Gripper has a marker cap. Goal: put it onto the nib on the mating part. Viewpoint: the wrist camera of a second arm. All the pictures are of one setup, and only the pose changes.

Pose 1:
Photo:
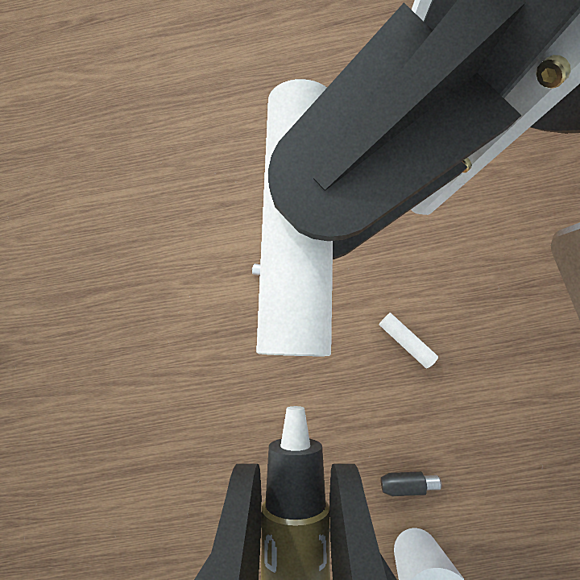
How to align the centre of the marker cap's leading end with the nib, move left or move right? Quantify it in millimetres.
0 mm
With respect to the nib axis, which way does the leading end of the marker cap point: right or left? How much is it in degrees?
1.8° left
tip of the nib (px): [295, 408]
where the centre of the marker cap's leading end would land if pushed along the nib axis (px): [293, 407]
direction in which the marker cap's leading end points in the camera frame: [-0.03, 0.99, -0.15]

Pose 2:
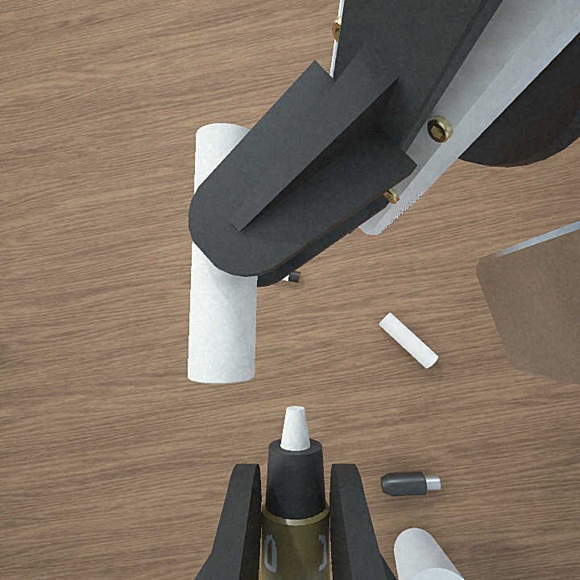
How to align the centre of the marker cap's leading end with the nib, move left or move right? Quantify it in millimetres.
15 mm right
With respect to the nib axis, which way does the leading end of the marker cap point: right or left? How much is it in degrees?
0.8° left
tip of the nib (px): [295, 408]
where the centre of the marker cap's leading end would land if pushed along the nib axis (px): [221, 397]
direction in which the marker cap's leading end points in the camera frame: [-0.02, 1.00, -0.05]

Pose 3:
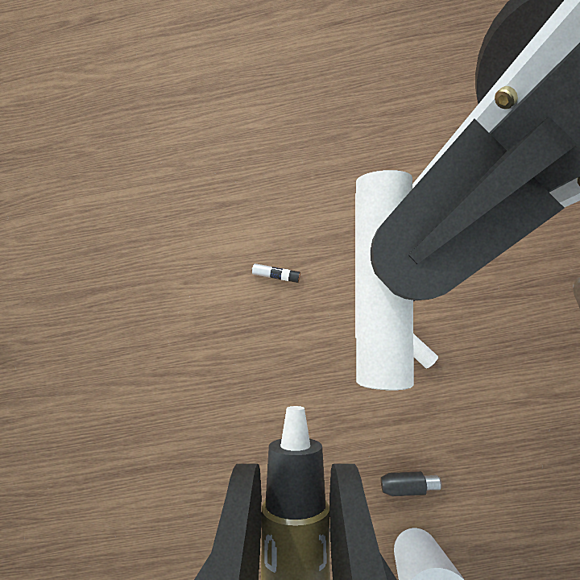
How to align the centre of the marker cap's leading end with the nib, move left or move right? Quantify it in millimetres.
20 mm left
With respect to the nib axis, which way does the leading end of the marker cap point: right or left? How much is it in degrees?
0.8° left
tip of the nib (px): [295, 408]
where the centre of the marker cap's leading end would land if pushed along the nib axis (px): [384, 386]
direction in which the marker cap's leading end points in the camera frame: [-0.01, 1.00, -0.04]

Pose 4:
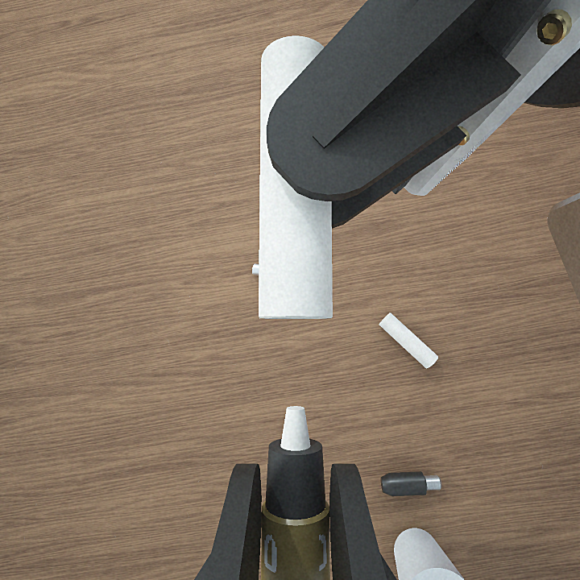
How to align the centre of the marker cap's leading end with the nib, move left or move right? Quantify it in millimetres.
0 mm
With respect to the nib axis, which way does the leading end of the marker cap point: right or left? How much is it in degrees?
0.0°
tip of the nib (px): [295, 408]
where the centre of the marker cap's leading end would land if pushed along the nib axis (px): [295, 408]
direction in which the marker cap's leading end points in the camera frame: [0.00, 0.99, -0.10]

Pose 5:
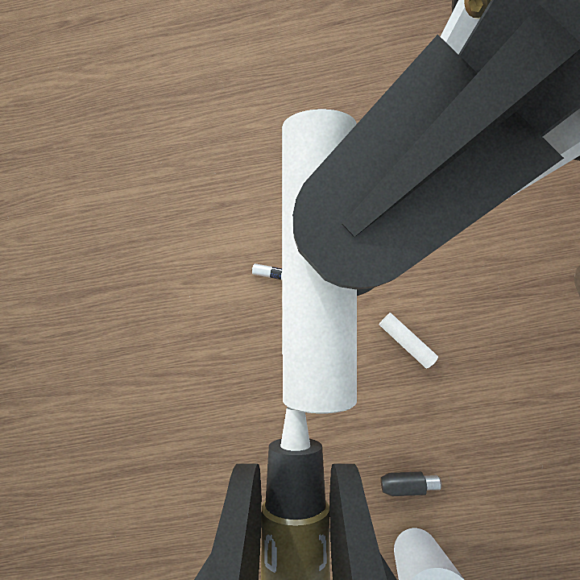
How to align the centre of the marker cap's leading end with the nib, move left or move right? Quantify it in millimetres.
5 mm left
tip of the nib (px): [295, 408]
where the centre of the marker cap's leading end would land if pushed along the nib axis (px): [319, 405]
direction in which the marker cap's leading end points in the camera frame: [0.00, 1.00, 0.00]

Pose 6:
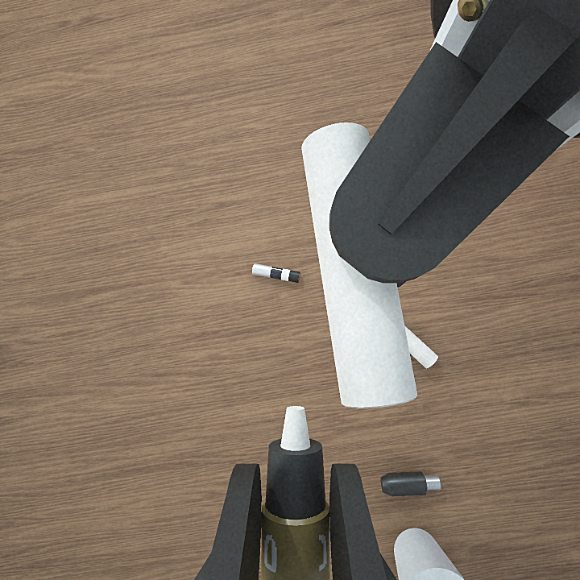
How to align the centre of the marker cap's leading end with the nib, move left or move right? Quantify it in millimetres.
16 mm left
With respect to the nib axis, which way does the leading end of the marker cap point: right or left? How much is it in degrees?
8.4° right
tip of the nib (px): [295, 408]
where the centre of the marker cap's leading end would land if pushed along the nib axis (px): [378, 407]
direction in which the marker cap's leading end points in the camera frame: [0.14, 0.98, -0.14]

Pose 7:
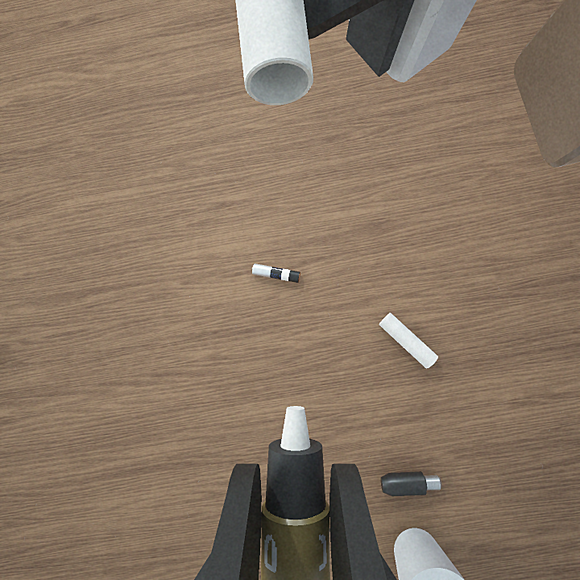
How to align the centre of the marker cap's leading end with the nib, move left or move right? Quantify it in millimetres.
3 mm right
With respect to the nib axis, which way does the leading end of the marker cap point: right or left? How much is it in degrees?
6.6° right
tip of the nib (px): [295, 408]
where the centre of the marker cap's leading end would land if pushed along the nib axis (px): [277, 407]
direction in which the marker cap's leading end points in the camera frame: [0.12, 0.99, -0.10]

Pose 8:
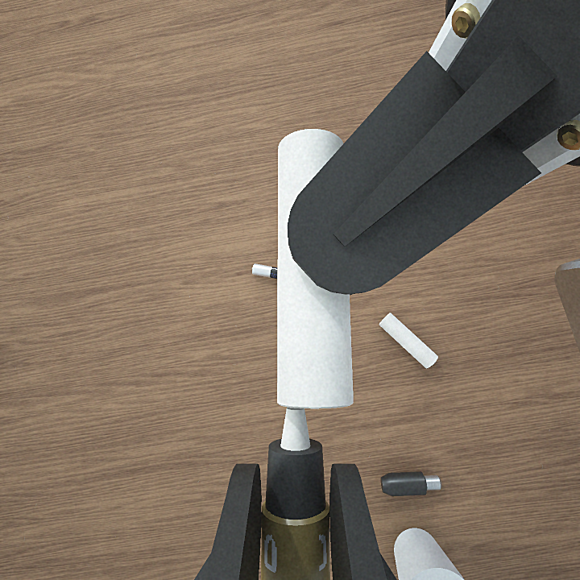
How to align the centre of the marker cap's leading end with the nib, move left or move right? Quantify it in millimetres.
4 mm left
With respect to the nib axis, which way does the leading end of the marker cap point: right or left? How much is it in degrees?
0.5° right
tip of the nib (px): [295, 408]
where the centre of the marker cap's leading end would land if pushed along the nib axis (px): [315, 408]
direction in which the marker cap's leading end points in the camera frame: [0.01, 0.98, -0.20]
